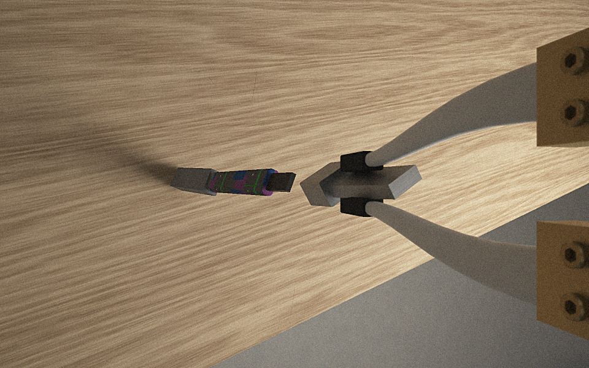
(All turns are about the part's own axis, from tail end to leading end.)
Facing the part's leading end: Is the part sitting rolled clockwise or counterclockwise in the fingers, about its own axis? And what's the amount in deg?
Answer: Clockwise, 31°
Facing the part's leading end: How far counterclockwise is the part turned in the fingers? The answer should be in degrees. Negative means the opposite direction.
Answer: -31
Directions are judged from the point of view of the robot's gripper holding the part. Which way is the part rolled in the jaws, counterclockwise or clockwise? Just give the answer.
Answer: Counterclockwise
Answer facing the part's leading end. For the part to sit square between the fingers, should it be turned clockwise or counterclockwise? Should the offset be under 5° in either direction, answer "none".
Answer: Counterclockwise
